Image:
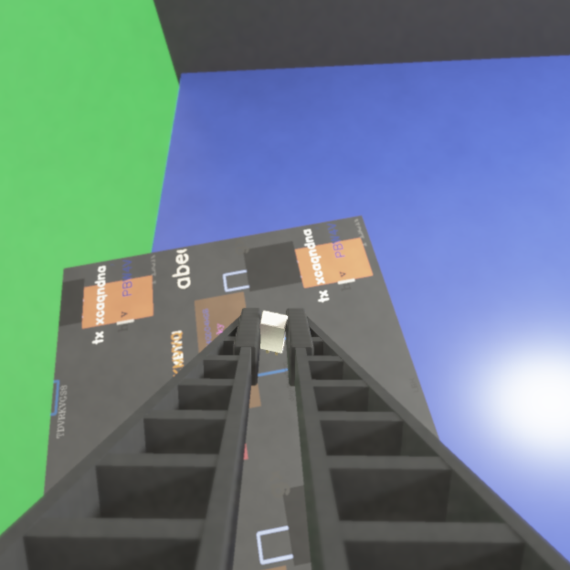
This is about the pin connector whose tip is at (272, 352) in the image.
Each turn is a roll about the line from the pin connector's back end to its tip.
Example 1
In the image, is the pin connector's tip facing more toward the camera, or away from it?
away
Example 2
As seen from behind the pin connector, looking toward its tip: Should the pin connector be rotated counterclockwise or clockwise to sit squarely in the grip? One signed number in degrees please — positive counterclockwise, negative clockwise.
11.9
